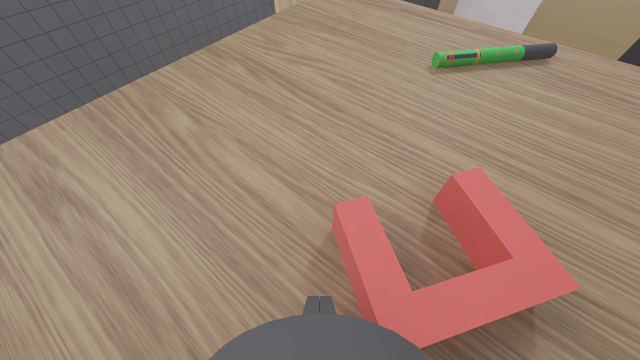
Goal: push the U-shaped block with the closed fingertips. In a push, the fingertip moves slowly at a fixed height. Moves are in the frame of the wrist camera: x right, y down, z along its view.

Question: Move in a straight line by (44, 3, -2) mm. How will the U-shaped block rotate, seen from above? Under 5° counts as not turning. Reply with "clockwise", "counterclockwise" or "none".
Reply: counterclockwise
